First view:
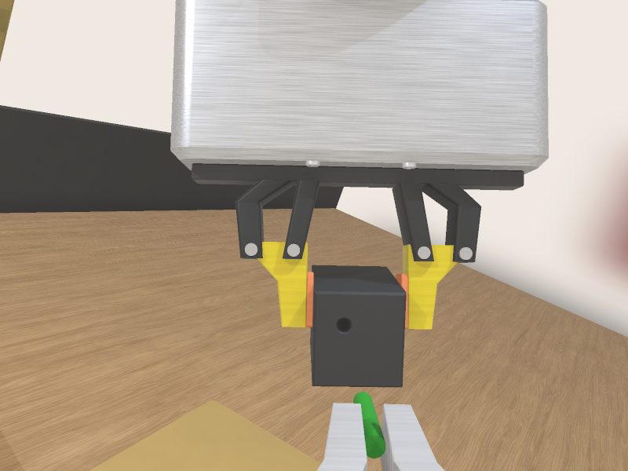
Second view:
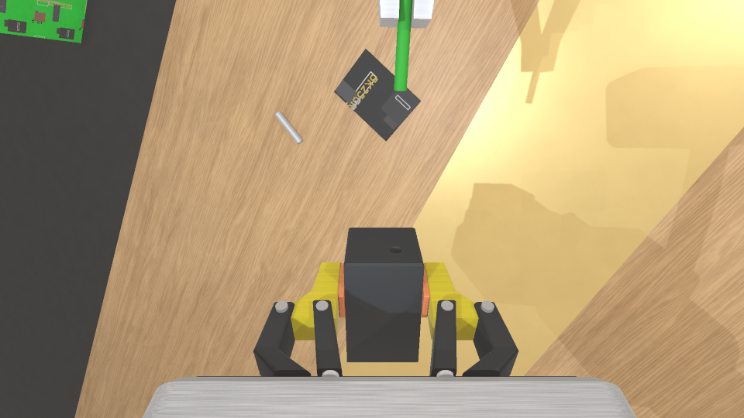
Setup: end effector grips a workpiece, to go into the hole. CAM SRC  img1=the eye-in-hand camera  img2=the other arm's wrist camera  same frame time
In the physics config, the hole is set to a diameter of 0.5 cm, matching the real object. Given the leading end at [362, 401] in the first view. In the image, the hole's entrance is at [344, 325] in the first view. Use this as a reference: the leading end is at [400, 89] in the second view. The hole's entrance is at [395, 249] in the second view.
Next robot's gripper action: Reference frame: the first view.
Swing the workpiece's back end 6° away from the viewer, pivoting on its leading end. Then push it straight in.
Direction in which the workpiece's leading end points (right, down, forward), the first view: [0.00, -0.02, 1.00]
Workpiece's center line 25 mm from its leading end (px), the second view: [405, 9]
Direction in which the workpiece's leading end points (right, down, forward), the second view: [-0.02, 0.88, 0.48]
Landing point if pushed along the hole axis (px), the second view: [395, 249]
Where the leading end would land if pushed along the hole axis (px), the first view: [344, 326]
